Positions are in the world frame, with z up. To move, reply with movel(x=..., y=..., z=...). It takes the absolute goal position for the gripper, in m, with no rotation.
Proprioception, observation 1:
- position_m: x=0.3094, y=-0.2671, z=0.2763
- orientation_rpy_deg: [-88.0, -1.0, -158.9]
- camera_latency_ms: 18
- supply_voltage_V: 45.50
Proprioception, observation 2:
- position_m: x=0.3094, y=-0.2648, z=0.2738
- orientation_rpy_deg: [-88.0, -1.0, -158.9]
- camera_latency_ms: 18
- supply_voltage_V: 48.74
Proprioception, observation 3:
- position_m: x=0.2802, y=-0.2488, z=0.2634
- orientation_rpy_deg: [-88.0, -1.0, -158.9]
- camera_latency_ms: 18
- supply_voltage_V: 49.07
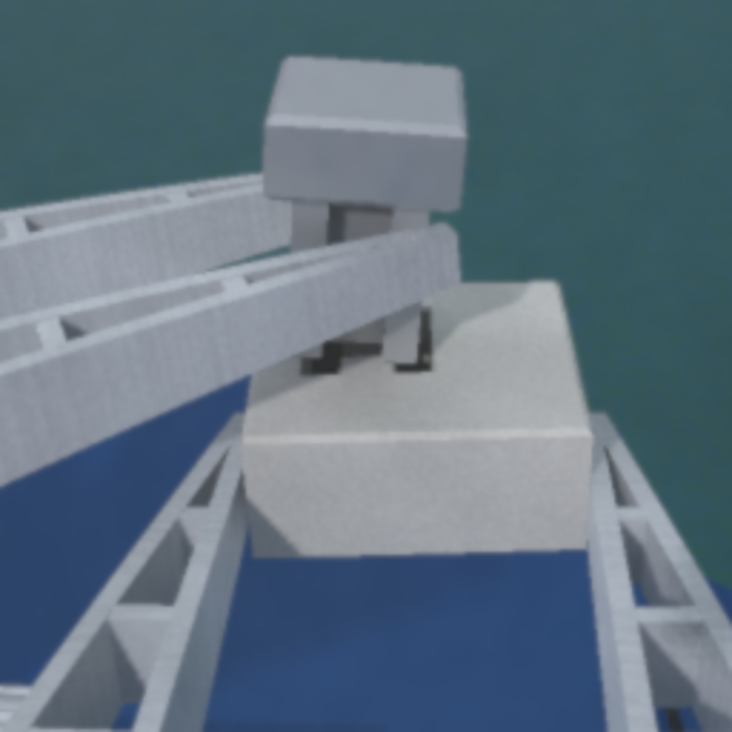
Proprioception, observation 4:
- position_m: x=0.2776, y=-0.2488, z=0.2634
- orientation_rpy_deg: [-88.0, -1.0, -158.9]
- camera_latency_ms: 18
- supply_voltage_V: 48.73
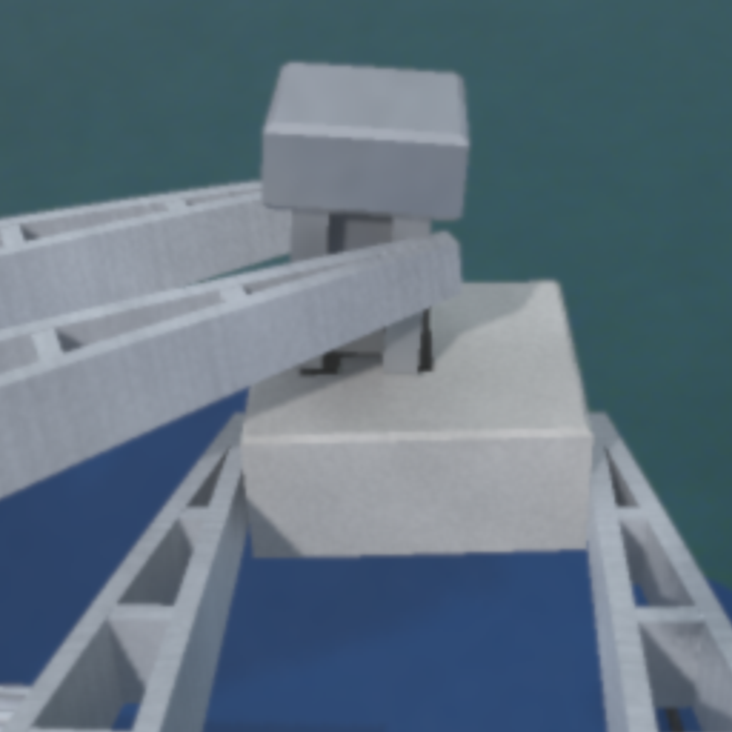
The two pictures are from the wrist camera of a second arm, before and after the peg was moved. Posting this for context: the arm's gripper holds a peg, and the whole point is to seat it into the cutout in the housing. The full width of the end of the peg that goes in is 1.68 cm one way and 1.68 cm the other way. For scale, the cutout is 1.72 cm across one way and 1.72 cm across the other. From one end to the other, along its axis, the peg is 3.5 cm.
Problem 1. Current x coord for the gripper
0.2776
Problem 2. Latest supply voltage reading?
48.73 V
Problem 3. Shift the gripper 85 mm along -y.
movel(x=0.2776, y=-0.3338, z=0.2634)
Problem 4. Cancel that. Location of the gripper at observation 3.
x=0.2802, y=-0.2488, z=0.2634
